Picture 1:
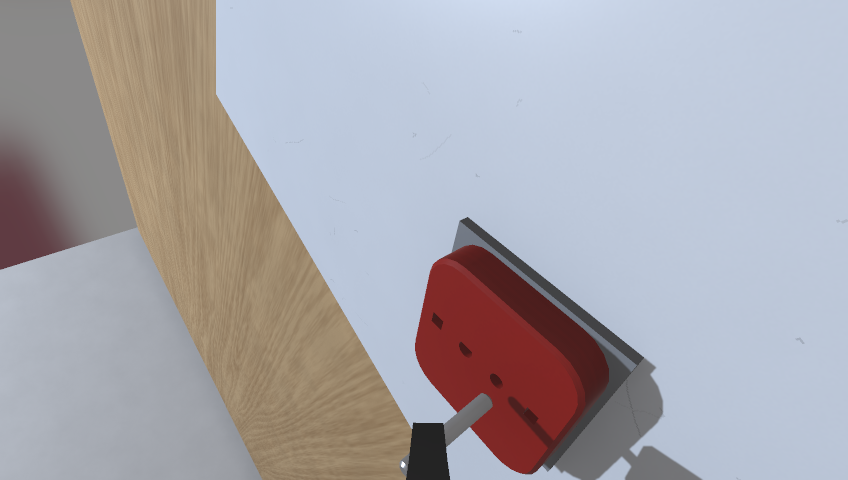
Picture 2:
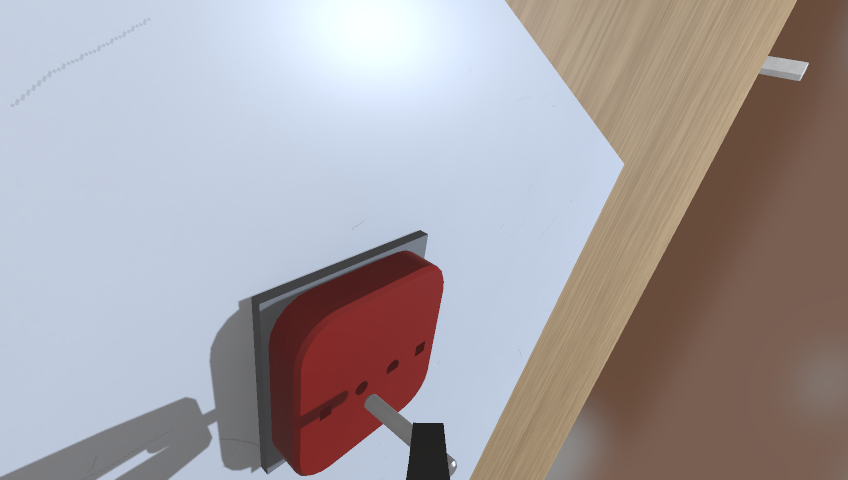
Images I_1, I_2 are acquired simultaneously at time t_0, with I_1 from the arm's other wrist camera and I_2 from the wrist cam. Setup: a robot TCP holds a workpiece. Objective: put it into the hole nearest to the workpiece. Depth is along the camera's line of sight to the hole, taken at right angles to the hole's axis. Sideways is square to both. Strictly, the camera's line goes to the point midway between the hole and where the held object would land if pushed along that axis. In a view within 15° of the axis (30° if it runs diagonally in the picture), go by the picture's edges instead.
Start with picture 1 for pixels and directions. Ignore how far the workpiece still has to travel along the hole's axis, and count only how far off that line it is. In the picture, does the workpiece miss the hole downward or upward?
It misses downward in the picture.
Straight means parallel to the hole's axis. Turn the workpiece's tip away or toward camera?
away
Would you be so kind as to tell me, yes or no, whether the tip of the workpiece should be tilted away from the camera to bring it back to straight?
Yes
